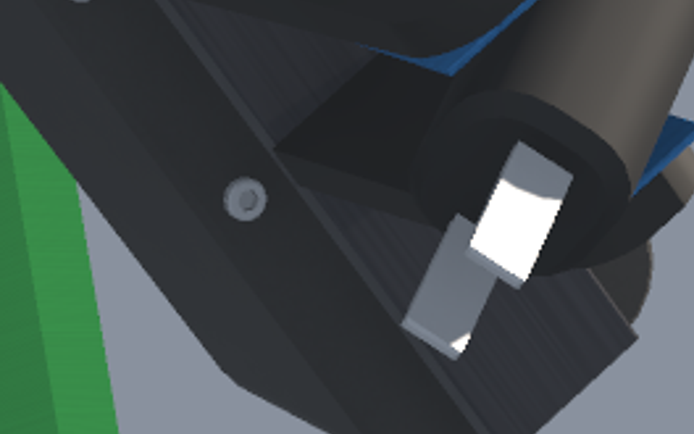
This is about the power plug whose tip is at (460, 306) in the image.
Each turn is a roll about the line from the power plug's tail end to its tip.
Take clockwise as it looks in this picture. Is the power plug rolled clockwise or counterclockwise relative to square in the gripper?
counterclockwise
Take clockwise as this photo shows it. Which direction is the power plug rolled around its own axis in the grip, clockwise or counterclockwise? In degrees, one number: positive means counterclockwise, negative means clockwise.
+26.9
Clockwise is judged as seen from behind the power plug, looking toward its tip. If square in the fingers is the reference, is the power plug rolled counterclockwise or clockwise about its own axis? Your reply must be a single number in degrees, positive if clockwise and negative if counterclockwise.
+26.9
